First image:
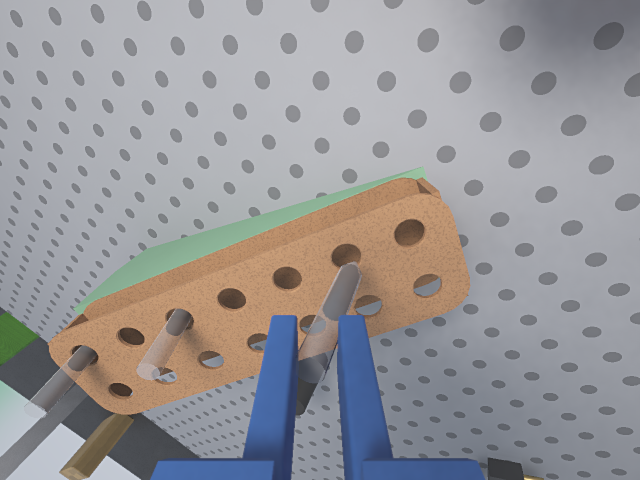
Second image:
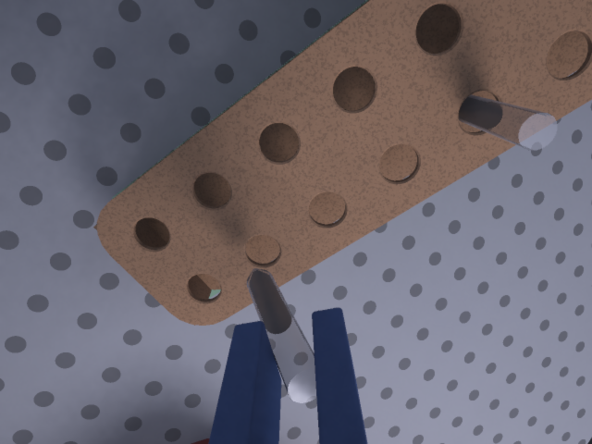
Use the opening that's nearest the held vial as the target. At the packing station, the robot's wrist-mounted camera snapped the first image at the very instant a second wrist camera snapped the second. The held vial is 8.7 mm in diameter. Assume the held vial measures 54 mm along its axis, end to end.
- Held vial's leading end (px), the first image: [354, 263]
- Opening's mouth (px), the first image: [346, 257]
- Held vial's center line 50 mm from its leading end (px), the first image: [314, 357]
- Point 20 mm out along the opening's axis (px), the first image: [351, 284]
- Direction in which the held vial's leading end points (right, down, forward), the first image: [0.31, -0.40, 0.86]
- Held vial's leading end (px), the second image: [255, 270]
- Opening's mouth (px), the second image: [262, 251]
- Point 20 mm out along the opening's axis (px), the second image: [257, 282]
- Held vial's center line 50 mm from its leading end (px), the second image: [301, 372]
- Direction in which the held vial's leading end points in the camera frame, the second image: [-0.30, -0.33, 0.90]
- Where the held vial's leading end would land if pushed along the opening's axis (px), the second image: [257, 257]
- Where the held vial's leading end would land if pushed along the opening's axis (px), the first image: [352, 253]
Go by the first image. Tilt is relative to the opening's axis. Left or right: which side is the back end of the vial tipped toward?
Left
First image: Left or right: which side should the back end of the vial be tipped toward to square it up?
Right
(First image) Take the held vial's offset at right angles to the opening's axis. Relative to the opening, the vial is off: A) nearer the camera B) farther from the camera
A
